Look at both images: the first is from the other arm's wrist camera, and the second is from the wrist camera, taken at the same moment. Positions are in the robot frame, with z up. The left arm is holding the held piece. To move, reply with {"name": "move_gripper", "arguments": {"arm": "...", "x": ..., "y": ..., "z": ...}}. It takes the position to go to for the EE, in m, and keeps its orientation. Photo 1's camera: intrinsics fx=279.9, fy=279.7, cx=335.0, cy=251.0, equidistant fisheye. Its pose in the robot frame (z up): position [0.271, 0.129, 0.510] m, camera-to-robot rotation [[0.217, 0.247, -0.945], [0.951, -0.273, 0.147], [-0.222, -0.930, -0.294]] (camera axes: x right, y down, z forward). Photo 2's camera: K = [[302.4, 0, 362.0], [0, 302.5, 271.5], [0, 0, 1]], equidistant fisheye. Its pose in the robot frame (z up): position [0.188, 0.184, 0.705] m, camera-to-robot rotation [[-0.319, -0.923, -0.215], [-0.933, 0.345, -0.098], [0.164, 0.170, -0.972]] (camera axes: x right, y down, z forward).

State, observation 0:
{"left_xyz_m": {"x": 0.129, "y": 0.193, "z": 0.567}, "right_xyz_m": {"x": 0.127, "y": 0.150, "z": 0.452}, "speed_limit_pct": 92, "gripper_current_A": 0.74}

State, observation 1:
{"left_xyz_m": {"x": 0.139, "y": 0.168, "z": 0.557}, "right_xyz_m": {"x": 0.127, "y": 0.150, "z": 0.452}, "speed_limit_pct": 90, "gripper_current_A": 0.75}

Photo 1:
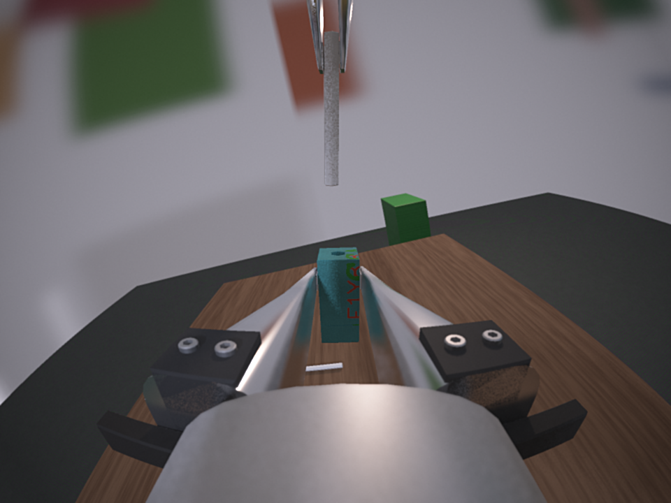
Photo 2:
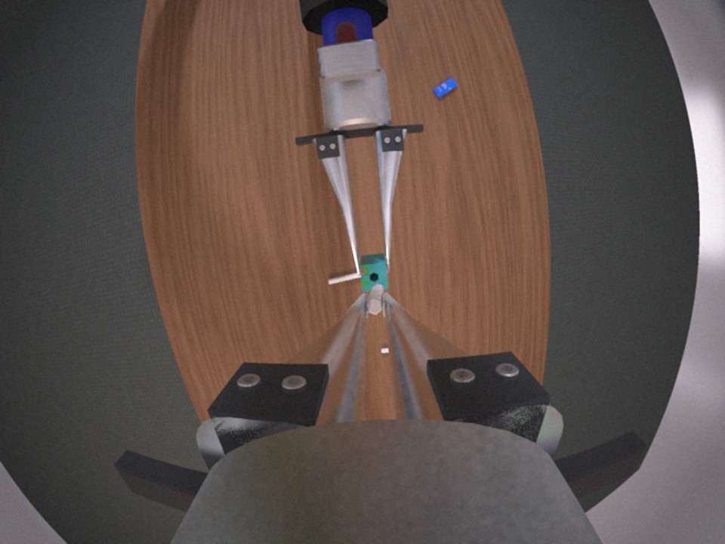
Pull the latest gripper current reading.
0.75 A
